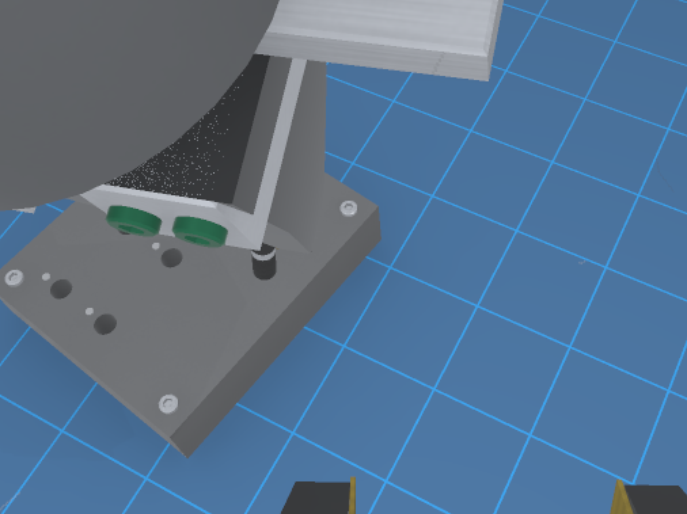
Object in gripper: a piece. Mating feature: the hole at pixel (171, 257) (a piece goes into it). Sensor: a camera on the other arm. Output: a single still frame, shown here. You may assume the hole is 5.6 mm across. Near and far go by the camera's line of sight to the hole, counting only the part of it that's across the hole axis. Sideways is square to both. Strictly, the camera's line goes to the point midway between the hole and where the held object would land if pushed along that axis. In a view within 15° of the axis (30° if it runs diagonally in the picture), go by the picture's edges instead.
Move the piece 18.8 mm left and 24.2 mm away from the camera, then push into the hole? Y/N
No. Tilt the piece's back end 8 degrees left, pivoting on its leading end. Then make that move, and slide it straight in.

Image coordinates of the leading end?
(264, 272)

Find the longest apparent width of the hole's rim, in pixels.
22

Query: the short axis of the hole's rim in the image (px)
18

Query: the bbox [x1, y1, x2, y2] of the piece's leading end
[255, 264, 274, 280]

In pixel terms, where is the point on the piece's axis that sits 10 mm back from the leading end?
(263, 248)

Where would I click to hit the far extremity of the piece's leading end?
(261, 264)

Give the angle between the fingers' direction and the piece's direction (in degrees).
21

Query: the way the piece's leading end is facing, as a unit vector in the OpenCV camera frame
[-0.08, 0.54, 0.84]

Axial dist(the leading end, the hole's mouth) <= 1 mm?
no

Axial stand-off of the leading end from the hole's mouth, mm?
16.4 mm

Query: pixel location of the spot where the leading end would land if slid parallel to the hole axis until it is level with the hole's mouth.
(275, 303)

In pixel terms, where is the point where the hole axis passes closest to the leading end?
(154, 224)
